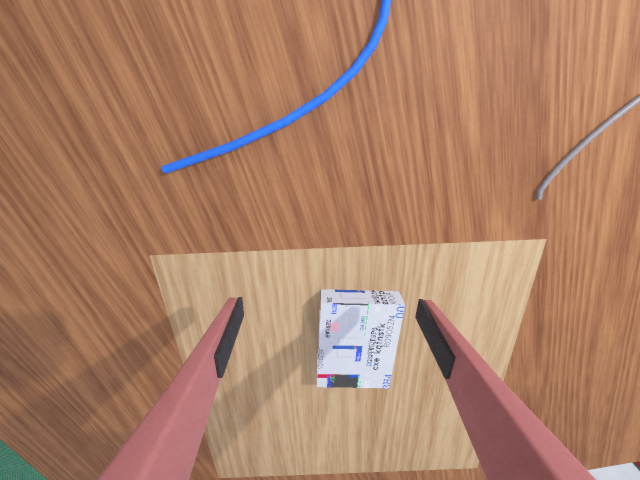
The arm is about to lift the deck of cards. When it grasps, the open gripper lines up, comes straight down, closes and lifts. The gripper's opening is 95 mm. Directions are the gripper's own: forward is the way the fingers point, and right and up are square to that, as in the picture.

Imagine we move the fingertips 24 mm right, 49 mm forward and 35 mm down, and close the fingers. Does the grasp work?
Yes.

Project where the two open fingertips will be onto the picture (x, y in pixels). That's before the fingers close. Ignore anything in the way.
(293, 304) and (419, 305)
